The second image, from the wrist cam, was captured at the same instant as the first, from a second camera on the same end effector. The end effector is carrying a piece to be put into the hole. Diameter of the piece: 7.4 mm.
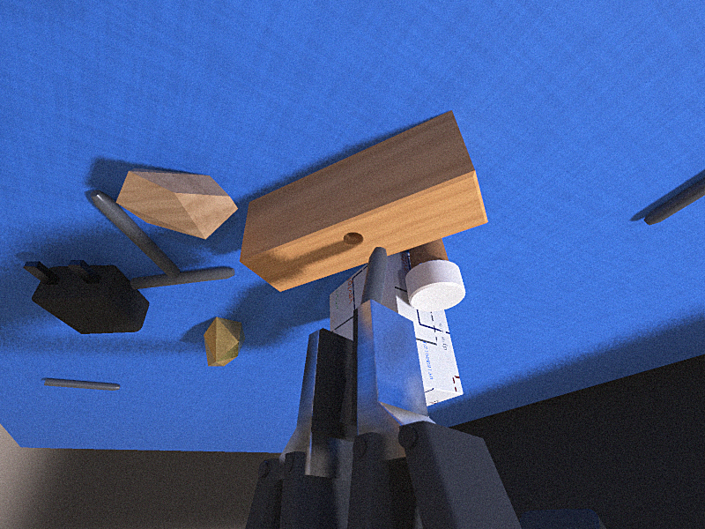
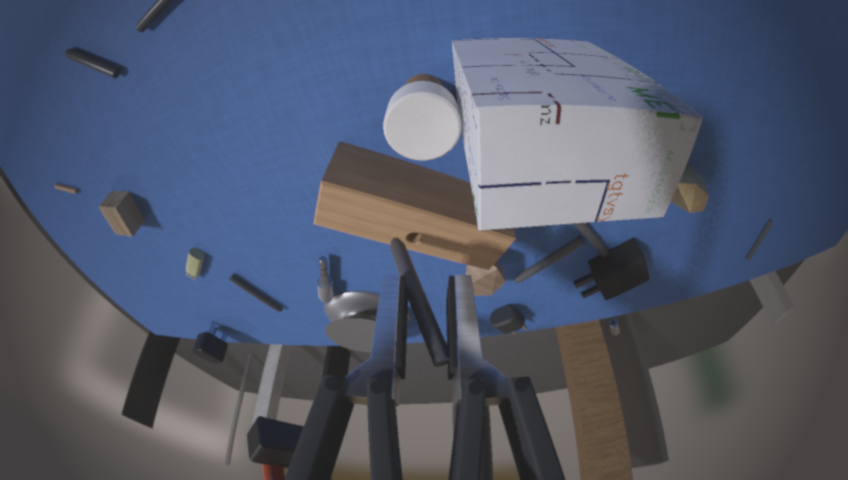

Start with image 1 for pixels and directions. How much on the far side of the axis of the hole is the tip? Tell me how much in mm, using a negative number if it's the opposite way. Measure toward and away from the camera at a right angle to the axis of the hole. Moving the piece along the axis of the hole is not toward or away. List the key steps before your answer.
Image 1: tip at [380, 249], hole at [352, 239]
Image 2: tip at [395, 240], hole at [414, 238]
Let g be the gap along the axis, d the offset away from image 1's camera, and s the offset to the right in image 1
s ≈ 10.4 mm
In image 1 it looks 4.5 mm out along the axis: 0.76 g + 0.64 d - 0.03 s = 4.5
In image 2 it looks 1.5 mm out along the axis: 0.73 g - 0.53 d - 0.43 s = 1.5
Solving: g = 7.3 mm, d = -1.2 mm
=> -1.2
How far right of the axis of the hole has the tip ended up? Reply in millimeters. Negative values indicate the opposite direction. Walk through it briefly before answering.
Tip at [380, 249], hole at [352, 239]
Gap along the axis ≈ 7.4 mm
Pushed straight in, it lands at [378, 234]
Its miss has a component of 26.2 px right
Scale that way ≈ 2.51 px/mm
Offset = 26.2 / 2.51 = 10.4 mm
=> 10.4
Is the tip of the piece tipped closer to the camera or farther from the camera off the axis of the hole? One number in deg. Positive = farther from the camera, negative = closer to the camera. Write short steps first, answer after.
If it were straight, the piece would be seen about 52° from end-on
It's seen about 66° from end-on
Its rear end leans 66 - 52 = 14° farther from the camera, so its tip points closer to the camera
=> -14
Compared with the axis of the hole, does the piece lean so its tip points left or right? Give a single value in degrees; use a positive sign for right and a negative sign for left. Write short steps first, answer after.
Tip at [380, 249]
50 mm back along its center line: [357, 383]
If it were straight, that would be at [396, 378]
The difference has a component of 39.6 px left
At about 3.13 px/mm, that's 39.6 / 3.13 = 12.7 mm
Its rear end leans asin(12.7 / 50) = 15° that way, so its tip points right
=> 15
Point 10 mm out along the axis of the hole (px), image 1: [354, 259]
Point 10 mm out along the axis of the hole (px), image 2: [413, 253]
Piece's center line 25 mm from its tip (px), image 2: [411, 282]
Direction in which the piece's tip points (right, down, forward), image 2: [-0.33, -0.69, 0.64]
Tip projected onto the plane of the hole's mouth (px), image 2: [396, 229]
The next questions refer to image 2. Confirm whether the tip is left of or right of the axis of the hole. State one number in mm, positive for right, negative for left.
-9.1
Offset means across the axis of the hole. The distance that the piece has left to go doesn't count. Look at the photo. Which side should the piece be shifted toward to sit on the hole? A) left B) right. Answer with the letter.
B
